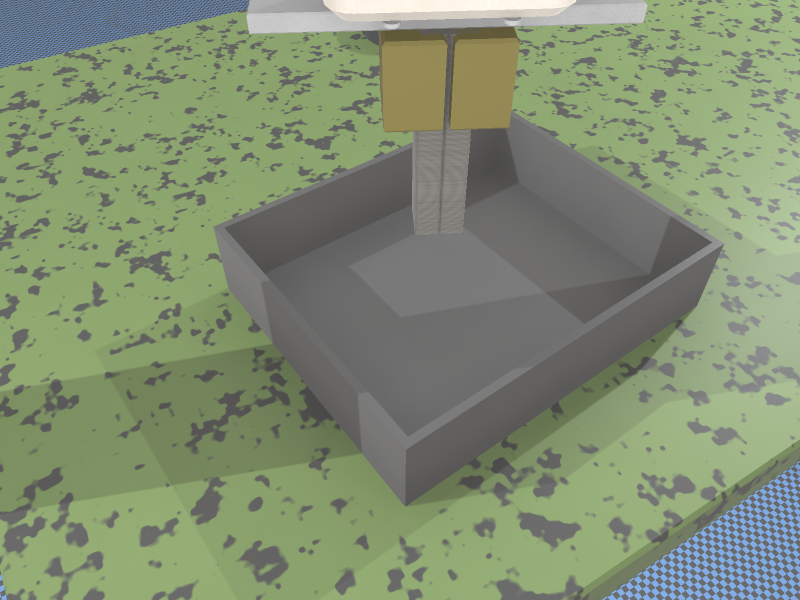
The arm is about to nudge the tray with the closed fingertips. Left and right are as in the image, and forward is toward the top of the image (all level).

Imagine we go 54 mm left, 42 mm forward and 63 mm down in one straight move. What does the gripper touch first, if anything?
Nothing
